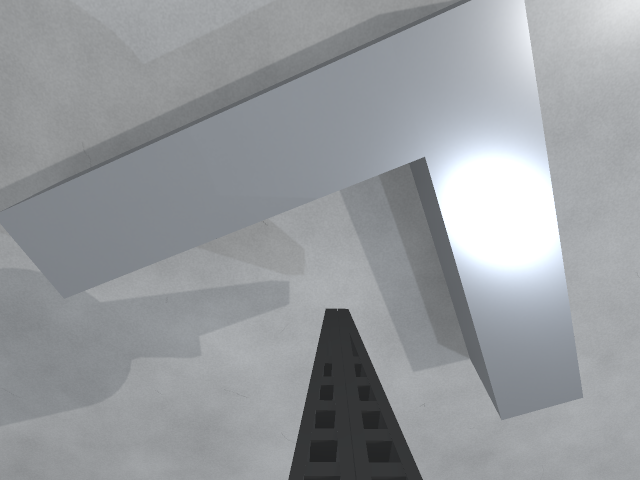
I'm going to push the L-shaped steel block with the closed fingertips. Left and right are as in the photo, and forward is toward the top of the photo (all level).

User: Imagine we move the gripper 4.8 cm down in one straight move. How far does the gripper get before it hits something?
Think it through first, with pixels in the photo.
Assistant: Path of the gripper's tip: [336, 321] to [330, 253]
Height above the table: 2.5 cm to -2.3 cm
After 2.5 cm, a finger hits the table at [333, 268].
Answer: About 2.5 cm
